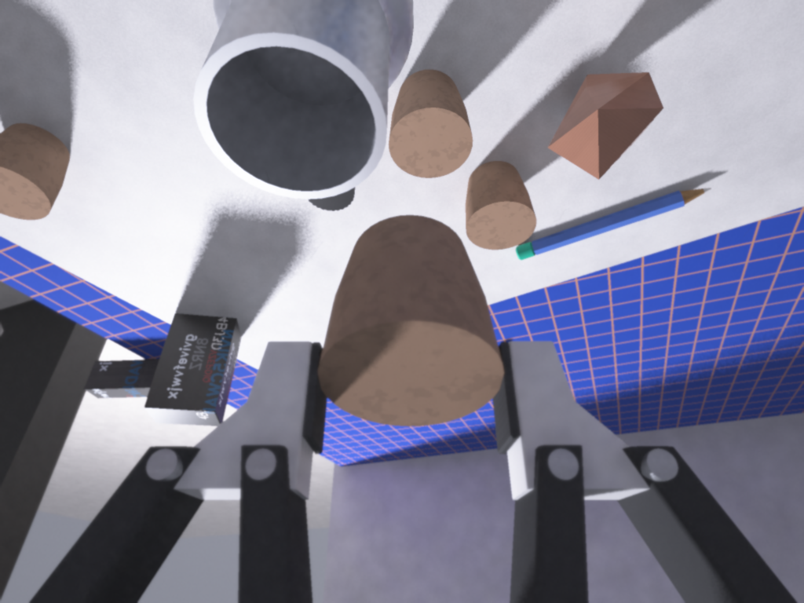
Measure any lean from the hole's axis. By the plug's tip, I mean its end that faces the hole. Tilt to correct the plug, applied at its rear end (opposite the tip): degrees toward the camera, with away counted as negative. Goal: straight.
-9°

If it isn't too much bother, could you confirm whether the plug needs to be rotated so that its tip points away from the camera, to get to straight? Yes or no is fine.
No

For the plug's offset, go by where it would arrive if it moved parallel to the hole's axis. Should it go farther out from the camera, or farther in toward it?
Farther in toward the camera, 24 mm.

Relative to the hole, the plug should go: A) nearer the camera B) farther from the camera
A

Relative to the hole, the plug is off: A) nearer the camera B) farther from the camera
B

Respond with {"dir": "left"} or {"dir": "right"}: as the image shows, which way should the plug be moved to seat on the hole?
{"dir": "left"}

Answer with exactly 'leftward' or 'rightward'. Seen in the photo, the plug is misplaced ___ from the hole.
rightward

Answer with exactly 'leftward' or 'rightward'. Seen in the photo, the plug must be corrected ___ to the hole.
leftward
